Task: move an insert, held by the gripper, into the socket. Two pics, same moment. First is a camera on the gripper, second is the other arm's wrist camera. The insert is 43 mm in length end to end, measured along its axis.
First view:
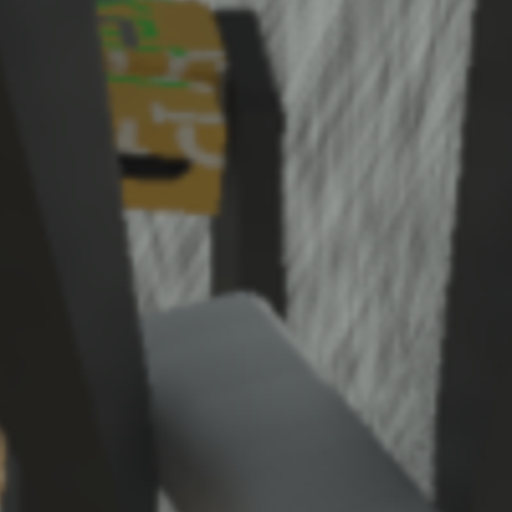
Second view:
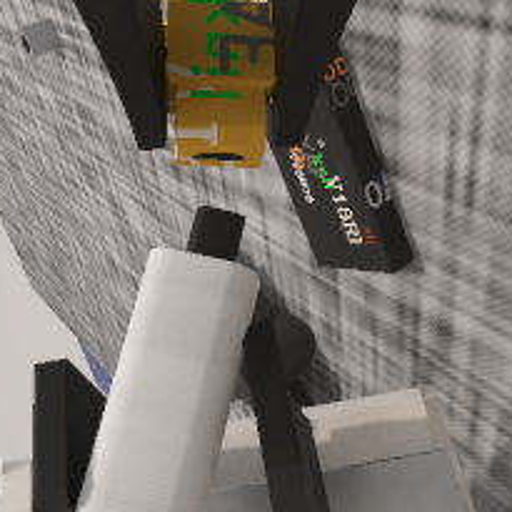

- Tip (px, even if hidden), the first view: [161, 324]
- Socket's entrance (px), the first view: [146, 167]
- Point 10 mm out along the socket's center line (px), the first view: [158, 224]
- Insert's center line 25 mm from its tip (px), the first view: [281, 489]
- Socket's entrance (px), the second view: [219, 156]
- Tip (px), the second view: [221, 210]
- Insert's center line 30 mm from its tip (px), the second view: [160, 442]
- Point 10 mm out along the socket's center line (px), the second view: [220, 220]
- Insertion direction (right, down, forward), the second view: [-0.02, -0.96, 0.29]
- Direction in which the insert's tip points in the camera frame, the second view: [0.24, -0.93, 0.27]
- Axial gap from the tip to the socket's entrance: 11.5 mm
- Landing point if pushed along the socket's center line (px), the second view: [220, 131]
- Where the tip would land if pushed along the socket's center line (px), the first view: [147, 257]
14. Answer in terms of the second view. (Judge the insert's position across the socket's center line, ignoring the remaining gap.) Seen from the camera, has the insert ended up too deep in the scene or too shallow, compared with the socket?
Too shallow
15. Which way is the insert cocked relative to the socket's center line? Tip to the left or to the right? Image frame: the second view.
Right
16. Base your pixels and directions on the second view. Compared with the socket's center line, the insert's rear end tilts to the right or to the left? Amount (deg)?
Left, 14.6°
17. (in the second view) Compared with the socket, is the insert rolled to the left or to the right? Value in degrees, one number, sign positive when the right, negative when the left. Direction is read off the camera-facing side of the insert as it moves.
-9.2
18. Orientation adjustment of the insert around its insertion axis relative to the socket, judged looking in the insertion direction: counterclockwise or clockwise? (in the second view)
clockwise
